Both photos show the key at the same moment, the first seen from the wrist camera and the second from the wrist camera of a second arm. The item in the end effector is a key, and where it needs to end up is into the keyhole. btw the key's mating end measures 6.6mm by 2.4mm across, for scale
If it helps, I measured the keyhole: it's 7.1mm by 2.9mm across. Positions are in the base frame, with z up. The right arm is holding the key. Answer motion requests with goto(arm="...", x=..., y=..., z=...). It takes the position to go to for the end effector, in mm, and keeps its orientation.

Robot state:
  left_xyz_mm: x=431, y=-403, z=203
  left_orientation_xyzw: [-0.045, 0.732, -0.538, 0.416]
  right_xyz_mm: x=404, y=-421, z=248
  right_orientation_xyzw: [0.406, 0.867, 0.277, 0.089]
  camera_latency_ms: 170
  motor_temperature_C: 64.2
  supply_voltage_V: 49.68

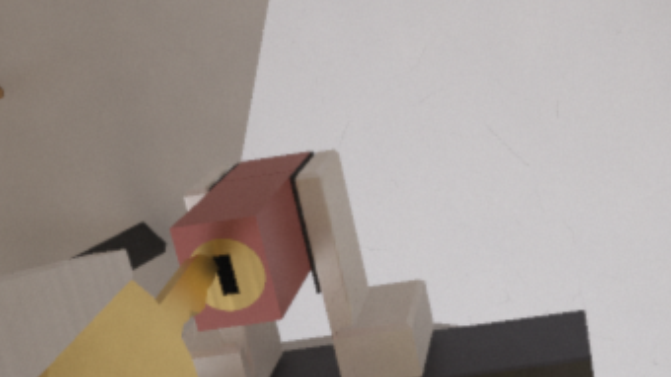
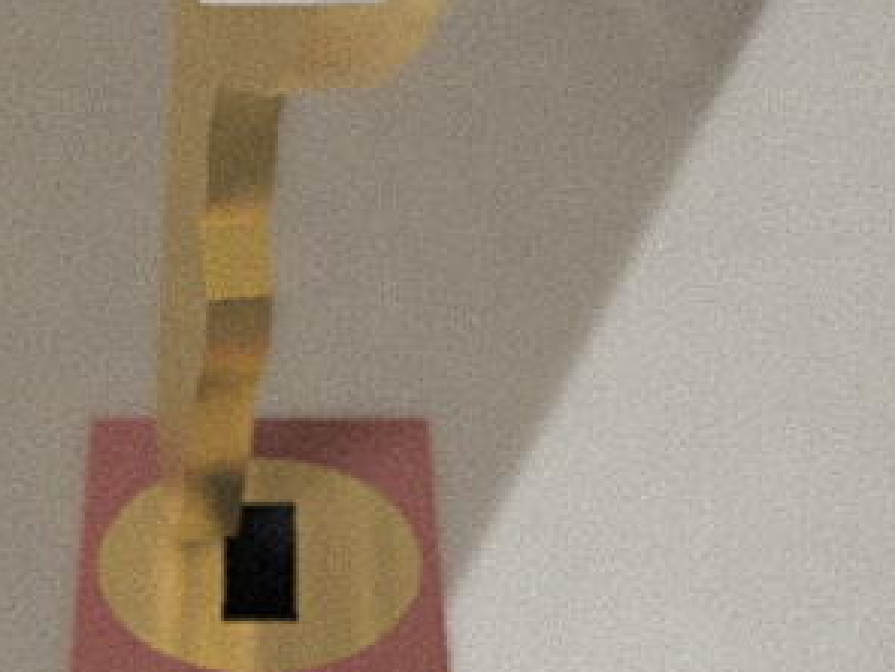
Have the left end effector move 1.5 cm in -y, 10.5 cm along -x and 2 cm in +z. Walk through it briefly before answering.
Now at x=431, y=-403, z=203
Move by x=-105, y=-15, z=20
x: 431 - 105 = 326
y: -403 - 15 = -418
z: 203 + 20 = 223
Answer: goto(arm="left", x=326, y=-418, z=223)
